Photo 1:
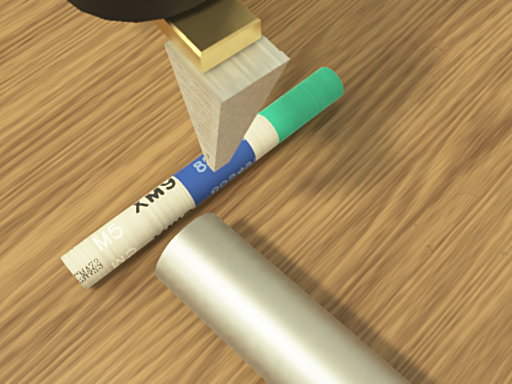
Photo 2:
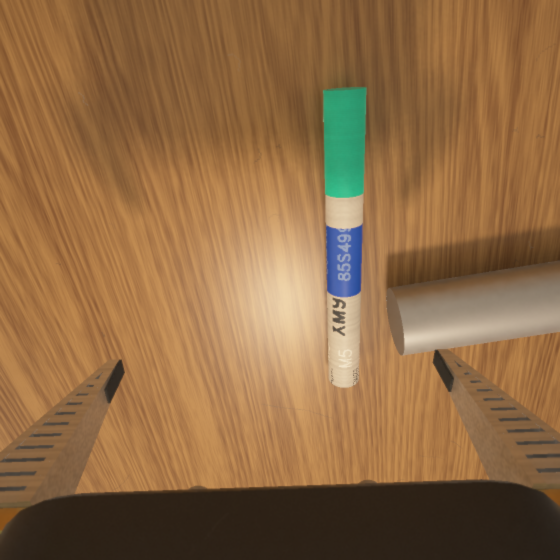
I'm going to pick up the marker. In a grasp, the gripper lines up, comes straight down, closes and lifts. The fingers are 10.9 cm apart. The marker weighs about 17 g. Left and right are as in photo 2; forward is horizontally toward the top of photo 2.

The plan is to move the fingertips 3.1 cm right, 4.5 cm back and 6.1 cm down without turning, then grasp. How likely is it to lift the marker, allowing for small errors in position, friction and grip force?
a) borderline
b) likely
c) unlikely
b

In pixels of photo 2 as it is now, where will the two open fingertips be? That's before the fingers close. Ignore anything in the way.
(232, 359) and (436, 352)

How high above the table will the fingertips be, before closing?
0.3 cm
